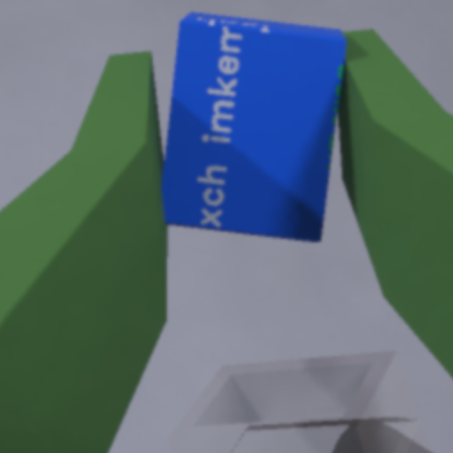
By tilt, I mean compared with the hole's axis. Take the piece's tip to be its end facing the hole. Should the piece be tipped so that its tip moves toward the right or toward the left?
Its tip should move toward the right.

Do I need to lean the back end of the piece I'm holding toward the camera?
Yes.

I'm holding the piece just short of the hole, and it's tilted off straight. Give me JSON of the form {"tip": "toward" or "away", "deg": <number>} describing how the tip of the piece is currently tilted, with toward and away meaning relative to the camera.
{"tip": "toward", "deg": 3}

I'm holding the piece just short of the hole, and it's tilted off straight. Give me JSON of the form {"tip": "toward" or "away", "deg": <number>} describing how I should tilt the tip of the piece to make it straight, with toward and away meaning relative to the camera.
{"tip": "away", "deg": 3}

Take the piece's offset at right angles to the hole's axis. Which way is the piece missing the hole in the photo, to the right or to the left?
It's missing it to the right.

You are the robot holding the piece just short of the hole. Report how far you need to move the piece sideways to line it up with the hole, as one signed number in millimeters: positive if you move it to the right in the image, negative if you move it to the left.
-1.8 mm

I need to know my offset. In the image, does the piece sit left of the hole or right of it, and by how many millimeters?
Right of it, 1.8 mm
